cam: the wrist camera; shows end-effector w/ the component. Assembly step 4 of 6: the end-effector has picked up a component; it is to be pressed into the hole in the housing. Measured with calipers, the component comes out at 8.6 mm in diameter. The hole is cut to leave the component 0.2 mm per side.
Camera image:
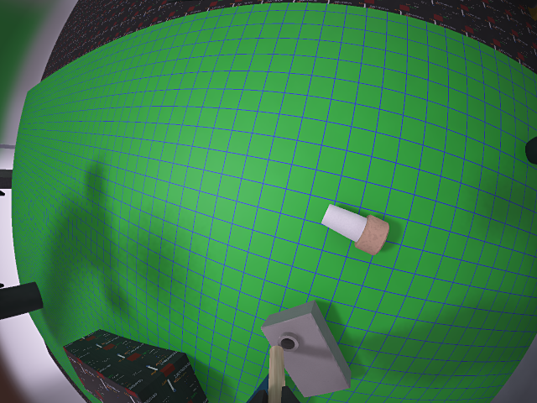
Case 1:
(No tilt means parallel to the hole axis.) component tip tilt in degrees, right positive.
-15
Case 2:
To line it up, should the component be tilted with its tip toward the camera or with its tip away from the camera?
Tilt it 7° with its tip toward the camera.
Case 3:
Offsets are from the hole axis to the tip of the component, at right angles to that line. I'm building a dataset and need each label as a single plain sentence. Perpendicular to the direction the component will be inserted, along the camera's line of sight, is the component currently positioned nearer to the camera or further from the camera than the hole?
It is positioned further from the camera.
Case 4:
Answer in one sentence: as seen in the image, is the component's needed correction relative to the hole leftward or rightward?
Its needed correction is rightward.
